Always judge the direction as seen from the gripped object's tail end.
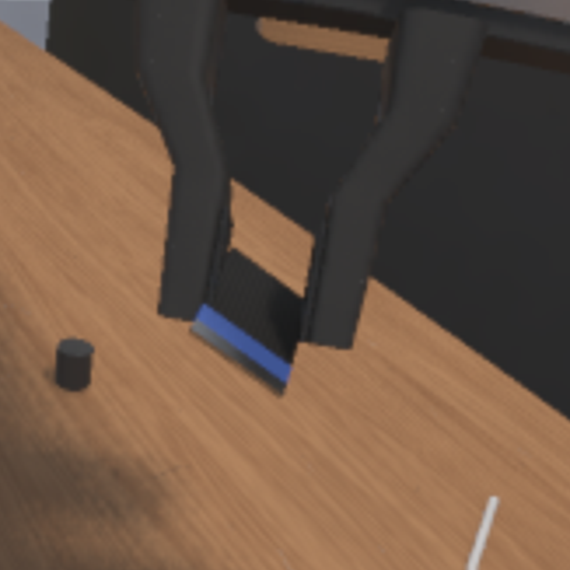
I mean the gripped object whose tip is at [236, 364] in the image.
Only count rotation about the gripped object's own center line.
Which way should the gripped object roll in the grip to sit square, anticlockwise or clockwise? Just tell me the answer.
clockwise
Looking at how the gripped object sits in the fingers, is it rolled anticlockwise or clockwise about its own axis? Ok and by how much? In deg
27° anticlockwise
